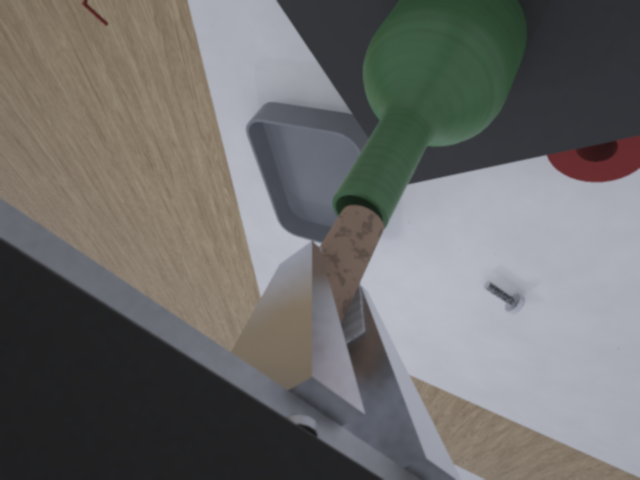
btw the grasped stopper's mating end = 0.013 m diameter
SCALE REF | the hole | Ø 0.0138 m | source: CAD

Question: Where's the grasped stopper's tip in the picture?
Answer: [362, 221]
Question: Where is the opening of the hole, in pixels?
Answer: [358, 213]
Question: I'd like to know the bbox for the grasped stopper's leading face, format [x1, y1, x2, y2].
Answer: [341, 205, 383, 237]
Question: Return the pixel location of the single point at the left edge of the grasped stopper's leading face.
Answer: [342, 210]
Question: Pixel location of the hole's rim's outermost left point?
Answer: [336, 201]
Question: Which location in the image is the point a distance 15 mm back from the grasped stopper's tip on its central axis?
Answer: [338, 266]
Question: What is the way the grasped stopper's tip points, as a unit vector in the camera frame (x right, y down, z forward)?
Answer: [0.43, -0.74, 0.51]
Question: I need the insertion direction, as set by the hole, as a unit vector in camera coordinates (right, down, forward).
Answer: [0.43, -0.74, 0.51]
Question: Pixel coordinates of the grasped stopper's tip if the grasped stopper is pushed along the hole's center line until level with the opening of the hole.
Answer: [368, 211]
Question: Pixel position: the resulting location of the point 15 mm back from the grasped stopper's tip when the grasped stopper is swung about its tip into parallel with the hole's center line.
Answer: [338, 266]
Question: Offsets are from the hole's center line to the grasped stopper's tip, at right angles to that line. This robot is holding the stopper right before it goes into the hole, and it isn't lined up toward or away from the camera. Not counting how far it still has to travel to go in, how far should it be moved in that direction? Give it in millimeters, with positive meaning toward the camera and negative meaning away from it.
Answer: -3.0 mm
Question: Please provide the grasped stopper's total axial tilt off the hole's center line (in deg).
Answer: 0°
